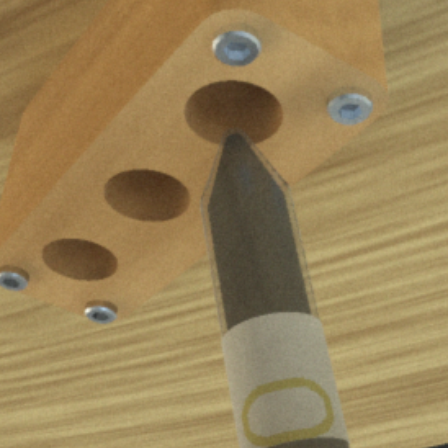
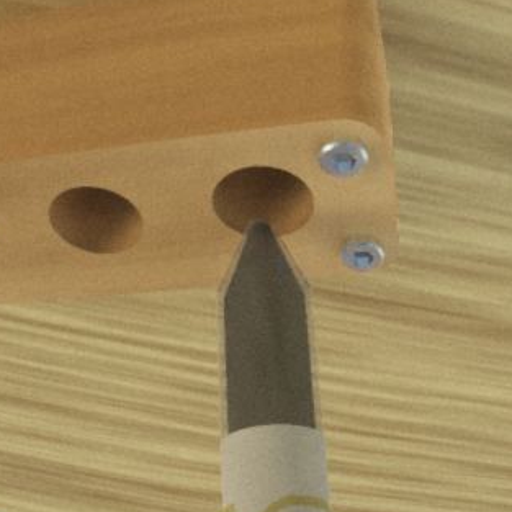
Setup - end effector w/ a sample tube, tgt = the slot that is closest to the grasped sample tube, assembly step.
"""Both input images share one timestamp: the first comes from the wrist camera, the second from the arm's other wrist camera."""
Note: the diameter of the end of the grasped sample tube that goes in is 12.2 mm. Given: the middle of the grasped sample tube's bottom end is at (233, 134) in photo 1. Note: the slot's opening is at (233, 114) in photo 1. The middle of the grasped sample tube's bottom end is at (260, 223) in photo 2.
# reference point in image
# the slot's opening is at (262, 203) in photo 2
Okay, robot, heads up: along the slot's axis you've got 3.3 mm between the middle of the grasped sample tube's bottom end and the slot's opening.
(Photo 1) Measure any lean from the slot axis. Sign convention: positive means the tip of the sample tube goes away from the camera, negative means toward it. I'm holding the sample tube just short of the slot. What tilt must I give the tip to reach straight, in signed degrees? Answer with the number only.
2.4

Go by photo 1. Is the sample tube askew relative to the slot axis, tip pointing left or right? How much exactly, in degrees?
Left, 10.8 degrees

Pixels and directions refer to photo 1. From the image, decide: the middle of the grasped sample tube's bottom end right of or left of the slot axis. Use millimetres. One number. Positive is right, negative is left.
0
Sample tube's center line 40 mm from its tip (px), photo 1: (285, 403)
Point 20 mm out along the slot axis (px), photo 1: (227, 231)
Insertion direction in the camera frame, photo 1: [-0.02, -0.73, 0.68]
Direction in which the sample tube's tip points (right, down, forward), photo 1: [-0.20, -0.75, 0.63]
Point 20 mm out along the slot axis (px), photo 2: (253, 321)
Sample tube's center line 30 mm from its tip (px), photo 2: (272, 434)
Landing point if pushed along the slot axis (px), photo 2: (261, 205)
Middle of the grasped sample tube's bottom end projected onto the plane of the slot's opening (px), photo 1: (234, 116)

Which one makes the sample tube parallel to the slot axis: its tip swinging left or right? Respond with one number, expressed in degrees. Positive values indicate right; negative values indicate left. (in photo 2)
6.4

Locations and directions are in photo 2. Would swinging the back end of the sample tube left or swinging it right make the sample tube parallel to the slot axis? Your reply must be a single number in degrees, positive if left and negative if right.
6.4
